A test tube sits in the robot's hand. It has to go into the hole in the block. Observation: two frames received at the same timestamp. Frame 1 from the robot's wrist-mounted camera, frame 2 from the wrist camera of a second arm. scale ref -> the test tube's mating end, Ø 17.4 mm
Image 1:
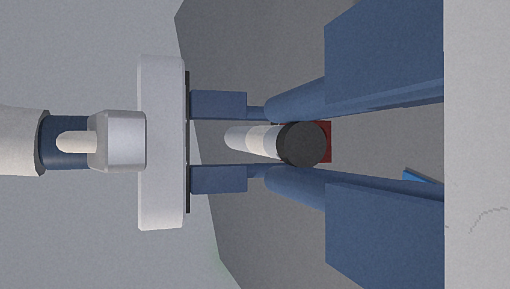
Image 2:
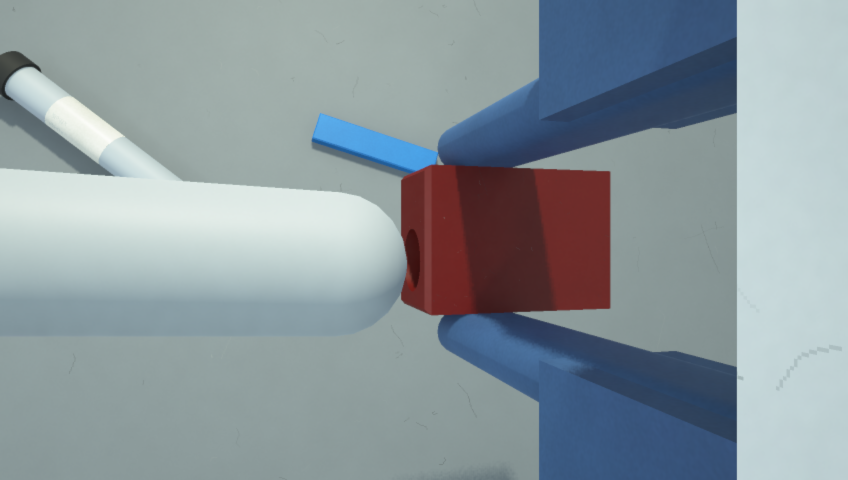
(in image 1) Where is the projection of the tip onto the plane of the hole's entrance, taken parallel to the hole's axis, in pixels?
[225, 138]

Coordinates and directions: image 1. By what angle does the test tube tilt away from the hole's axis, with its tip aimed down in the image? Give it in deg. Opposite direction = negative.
-3

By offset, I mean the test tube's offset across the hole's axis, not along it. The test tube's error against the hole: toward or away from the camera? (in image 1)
Toward

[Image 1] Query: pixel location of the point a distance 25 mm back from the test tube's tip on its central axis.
[242, 138]

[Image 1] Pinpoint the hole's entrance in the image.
[318, 135]

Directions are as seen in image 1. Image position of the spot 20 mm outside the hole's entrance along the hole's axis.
[330, 134]

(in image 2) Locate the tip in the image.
[403, 266]

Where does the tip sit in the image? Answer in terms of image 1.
[232, 137]

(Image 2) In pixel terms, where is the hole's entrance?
[411, 260]

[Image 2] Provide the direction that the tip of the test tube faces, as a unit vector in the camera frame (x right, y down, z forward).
[0.96, 0.05, 0.28]

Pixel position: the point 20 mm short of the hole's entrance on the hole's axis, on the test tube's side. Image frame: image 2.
[341, 260]

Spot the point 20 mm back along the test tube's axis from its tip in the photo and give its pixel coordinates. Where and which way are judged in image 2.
[235, 260]

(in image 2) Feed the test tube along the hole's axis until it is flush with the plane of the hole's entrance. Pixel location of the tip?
[576, 264]

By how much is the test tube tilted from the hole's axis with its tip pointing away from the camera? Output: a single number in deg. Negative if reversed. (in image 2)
0
